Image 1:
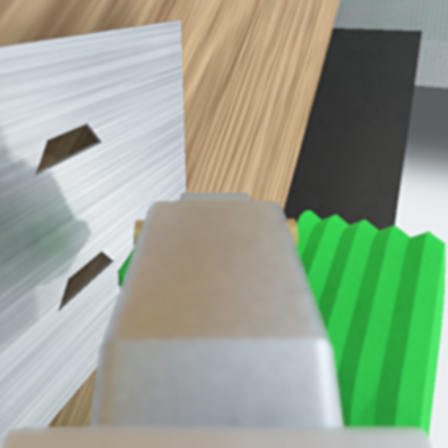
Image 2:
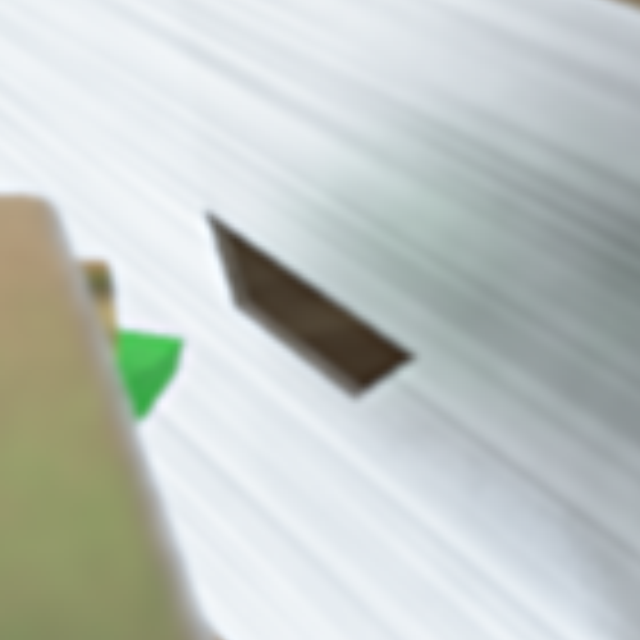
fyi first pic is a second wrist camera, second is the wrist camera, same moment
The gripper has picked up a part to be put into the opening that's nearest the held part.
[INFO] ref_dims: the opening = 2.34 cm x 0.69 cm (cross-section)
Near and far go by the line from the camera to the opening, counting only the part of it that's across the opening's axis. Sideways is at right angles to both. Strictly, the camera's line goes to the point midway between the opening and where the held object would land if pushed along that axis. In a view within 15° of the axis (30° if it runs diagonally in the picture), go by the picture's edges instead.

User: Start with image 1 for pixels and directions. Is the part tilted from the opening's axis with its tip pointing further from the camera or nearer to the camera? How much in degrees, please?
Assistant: Further, 10°
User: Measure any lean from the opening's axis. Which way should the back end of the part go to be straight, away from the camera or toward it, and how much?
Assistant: Away from the camera, 10 degrees.
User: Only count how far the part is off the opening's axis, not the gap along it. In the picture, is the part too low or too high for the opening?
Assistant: It's too high in the picture.
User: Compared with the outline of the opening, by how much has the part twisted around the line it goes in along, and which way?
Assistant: Anticlockwise, 24°.
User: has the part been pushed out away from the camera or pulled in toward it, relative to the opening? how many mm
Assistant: pushed out away from the camera, 2 mm
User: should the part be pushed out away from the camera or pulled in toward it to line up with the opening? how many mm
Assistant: pulled in toward the camera, 2 mm
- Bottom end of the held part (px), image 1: (128, 261)
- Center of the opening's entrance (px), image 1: (87, 274)
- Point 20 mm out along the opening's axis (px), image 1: (148, 295)
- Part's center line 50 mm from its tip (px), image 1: (302, 316)
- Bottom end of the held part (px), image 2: (139, 347)
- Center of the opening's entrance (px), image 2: (295, 313)
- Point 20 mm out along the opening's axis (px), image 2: (75, 380)
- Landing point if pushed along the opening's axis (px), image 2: (243, 316)
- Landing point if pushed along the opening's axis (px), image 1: (98, 252)
